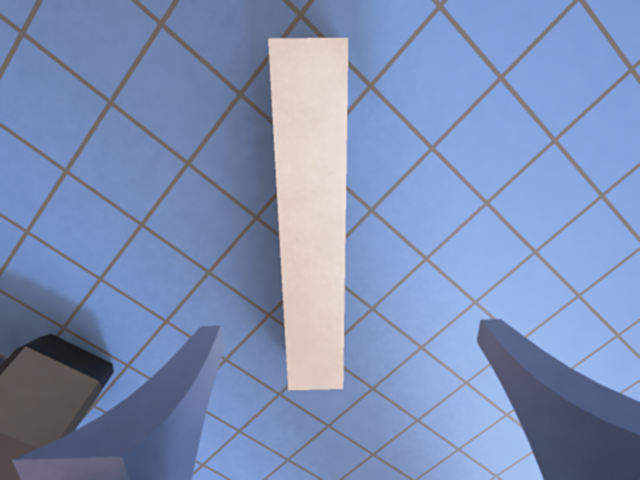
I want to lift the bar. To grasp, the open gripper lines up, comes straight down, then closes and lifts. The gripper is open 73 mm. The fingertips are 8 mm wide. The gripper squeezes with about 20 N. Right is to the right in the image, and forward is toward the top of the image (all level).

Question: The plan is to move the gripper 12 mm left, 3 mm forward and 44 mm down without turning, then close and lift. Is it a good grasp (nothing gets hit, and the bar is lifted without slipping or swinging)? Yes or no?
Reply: No

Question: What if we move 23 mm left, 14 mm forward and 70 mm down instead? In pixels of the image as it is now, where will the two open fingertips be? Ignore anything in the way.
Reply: (201, 212) and (366, 209)
